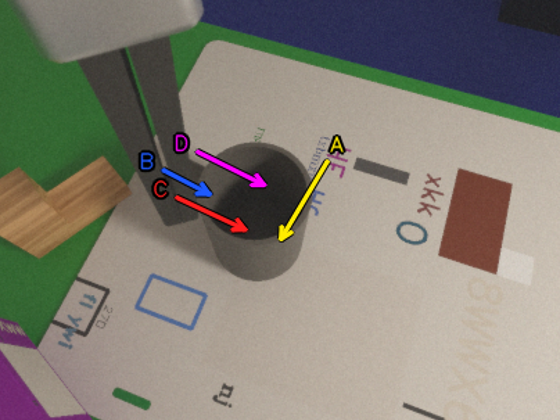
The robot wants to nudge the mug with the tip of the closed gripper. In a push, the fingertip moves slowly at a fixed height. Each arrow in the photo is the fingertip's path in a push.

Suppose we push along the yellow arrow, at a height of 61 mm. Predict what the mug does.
It slides, and turns clockwise by about 45° (seen from above).
